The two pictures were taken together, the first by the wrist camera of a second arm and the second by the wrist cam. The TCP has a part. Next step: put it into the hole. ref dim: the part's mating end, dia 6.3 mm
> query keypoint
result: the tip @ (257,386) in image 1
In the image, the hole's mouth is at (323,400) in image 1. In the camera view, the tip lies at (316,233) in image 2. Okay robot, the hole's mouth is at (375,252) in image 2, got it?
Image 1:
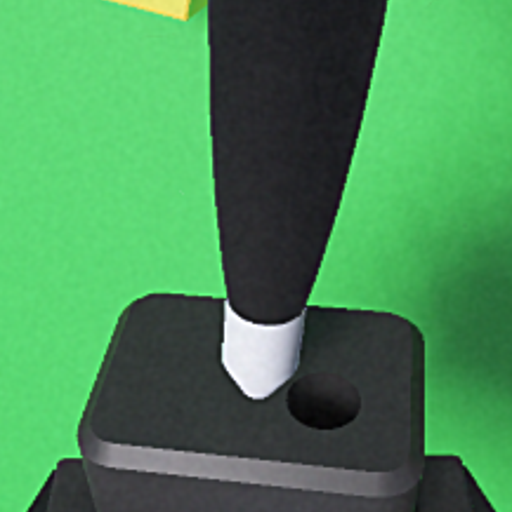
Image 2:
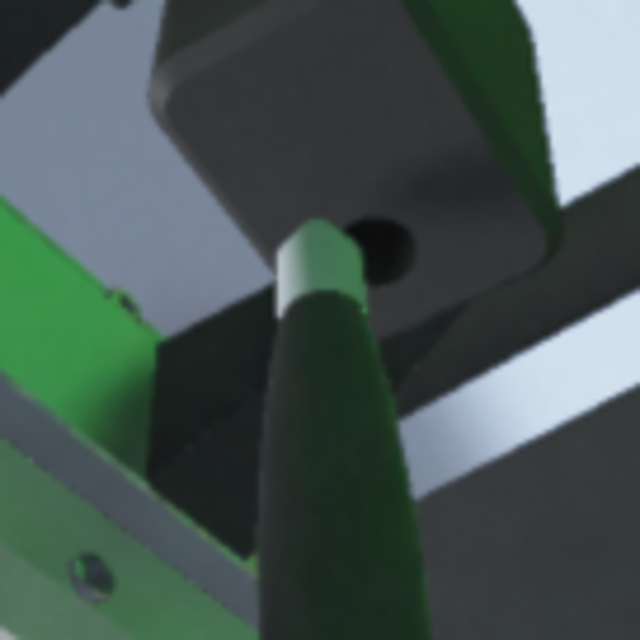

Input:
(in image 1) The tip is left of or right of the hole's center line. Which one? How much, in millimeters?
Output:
6 mm left

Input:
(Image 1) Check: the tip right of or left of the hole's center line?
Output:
left

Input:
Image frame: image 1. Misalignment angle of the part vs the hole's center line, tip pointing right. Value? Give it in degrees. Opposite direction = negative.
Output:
-5

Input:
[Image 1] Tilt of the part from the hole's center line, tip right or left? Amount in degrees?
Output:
5° left

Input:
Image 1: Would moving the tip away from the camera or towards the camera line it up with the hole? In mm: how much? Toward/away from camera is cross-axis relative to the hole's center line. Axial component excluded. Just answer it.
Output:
1 mm away
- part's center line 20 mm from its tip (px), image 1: (277,193)
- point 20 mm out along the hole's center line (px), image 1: (335,221)
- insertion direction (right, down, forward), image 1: [0.02, 0.71, 0.70]
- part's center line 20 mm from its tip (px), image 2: (329,417)
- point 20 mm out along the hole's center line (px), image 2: (376,419)
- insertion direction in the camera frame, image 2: [0.00, -0.69, 0.72]
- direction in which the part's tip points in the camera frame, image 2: [-0.06, -0.73, 0.68]
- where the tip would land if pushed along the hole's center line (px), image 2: (317,210)
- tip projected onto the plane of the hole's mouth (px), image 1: (258,409)
